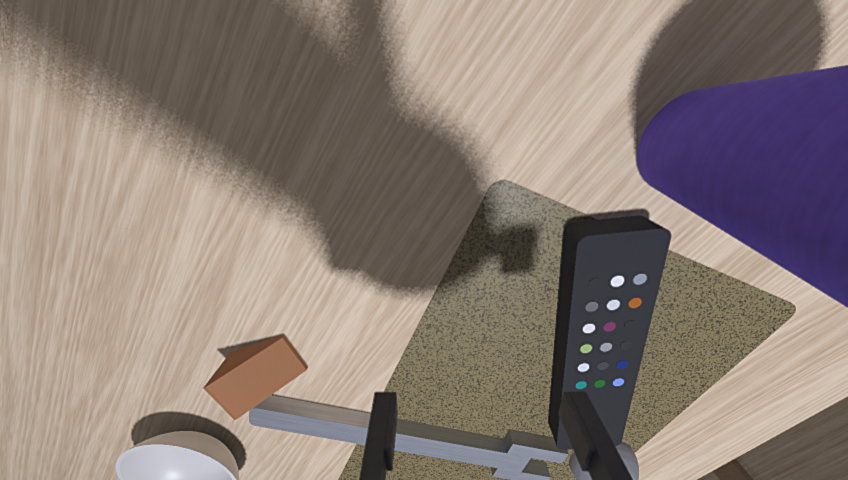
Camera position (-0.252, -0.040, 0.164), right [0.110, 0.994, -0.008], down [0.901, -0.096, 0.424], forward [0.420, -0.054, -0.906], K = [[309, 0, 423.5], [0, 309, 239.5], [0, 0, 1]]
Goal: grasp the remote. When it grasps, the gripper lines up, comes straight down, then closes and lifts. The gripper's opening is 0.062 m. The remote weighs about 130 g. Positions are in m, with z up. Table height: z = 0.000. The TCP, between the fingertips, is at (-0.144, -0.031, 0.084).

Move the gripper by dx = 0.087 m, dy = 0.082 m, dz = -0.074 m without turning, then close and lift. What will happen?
It's held firmly, and lifts cleanly.
